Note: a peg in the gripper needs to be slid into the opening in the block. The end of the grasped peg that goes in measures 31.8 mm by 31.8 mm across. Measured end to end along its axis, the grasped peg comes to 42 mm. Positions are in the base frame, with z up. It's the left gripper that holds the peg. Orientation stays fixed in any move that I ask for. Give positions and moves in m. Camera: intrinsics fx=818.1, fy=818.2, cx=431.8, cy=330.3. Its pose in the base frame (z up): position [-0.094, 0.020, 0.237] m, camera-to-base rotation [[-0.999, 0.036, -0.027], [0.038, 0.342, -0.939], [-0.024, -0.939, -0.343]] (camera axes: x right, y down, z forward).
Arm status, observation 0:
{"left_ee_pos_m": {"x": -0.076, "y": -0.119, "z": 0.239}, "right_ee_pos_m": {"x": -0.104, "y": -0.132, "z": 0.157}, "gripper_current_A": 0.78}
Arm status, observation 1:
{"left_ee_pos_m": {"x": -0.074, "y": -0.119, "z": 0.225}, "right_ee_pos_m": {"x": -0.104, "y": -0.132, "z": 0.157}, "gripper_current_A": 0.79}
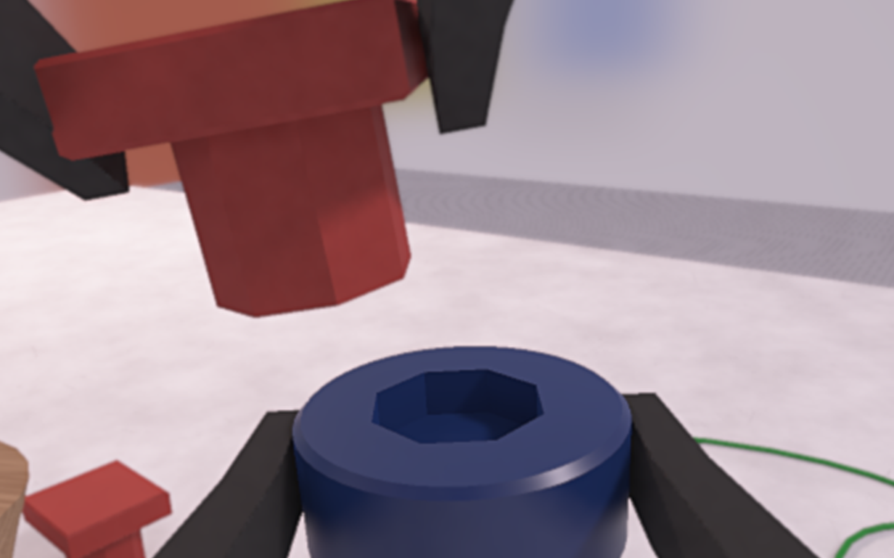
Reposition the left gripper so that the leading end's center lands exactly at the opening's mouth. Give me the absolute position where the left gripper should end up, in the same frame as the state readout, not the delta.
{"x": -0.098, "y": -0.129, "z": 0.197}
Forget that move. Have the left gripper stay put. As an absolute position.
{"x": -0.074, "y": -0.119, "z": 0.225}
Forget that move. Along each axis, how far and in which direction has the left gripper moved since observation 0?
{"x": 0.002, "y": 0.000, "z": -0.014}
